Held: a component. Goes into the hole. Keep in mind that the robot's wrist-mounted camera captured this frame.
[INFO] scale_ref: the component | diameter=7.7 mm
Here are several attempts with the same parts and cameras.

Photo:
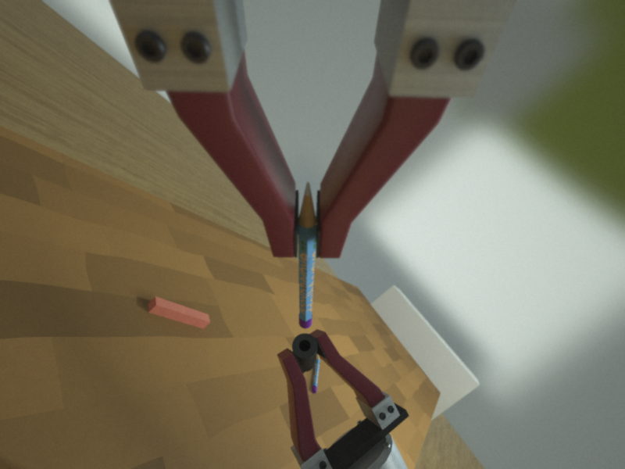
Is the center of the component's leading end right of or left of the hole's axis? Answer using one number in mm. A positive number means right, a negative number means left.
0
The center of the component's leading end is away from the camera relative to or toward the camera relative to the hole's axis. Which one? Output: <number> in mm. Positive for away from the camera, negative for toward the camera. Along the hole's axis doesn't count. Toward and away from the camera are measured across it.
0
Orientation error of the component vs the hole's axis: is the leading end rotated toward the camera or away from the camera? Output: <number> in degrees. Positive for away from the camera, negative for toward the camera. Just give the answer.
0
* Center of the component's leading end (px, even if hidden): (305, 322)

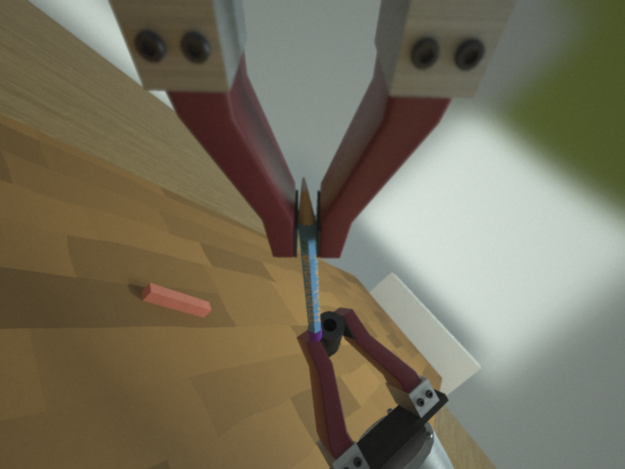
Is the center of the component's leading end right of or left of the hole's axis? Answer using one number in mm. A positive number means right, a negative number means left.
-8
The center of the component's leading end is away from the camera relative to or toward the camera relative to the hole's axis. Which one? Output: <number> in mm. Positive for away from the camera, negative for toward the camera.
-9
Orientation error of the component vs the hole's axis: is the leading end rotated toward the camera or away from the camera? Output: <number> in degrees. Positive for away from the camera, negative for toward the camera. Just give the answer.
-6
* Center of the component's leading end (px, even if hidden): (315, 336)

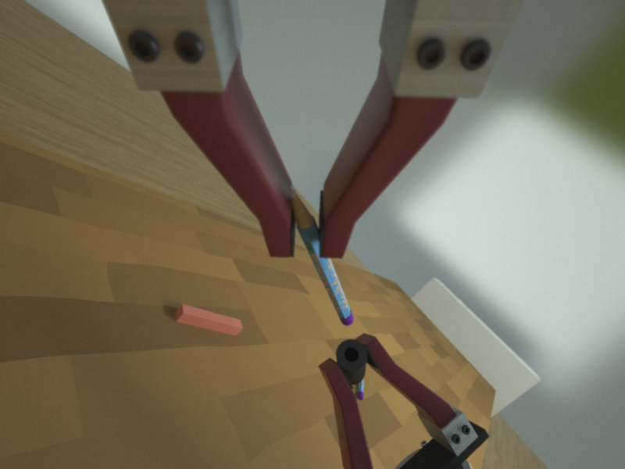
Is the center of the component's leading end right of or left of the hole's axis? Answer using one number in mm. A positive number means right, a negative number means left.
-2
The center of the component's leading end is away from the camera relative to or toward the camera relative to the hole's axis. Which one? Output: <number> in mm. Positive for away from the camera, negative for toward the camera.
18
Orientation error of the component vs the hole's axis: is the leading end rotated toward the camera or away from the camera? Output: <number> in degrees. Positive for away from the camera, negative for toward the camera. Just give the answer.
1
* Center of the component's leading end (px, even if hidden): (347, 320)

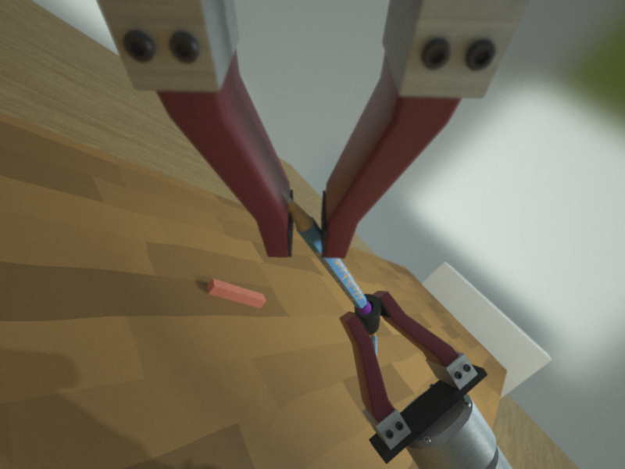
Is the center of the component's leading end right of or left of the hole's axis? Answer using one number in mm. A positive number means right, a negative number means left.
-1
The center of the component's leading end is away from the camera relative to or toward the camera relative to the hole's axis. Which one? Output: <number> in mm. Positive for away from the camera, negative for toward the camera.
-12
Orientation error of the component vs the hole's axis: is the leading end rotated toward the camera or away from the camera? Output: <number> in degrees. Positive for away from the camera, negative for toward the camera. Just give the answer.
4
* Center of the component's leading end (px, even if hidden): (365, 308)

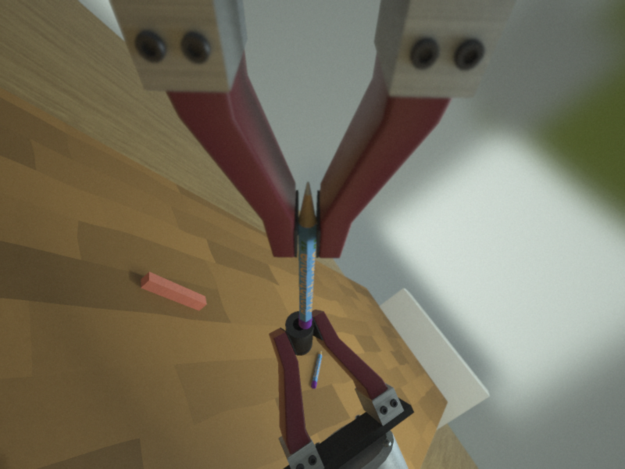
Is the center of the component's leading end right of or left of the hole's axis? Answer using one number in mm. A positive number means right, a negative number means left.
3
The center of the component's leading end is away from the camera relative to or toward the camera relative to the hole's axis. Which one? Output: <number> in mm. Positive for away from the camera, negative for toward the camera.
-3
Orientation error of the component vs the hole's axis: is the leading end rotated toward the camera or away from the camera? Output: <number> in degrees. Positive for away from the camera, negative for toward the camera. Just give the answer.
0
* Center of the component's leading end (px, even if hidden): (305, 323)

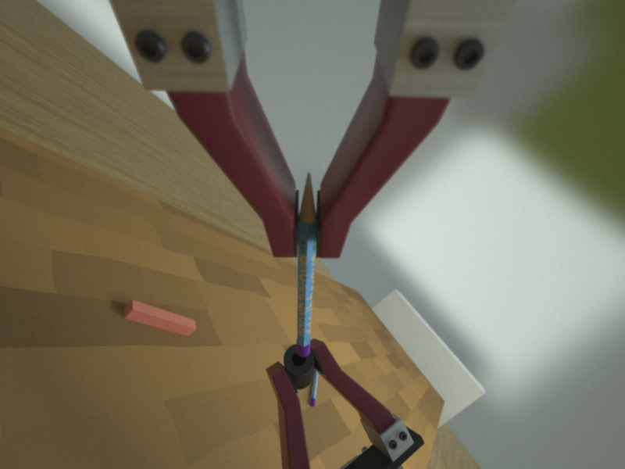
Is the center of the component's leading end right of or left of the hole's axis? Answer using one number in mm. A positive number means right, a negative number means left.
2
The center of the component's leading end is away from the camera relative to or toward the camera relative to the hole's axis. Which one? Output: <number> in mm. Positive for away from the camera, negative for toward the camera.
2
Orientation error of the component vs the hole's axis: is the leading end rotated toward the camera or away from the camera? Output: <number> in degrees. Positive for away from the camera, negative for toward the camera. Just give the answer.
-11
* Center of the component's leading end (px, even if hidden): (303, 351)
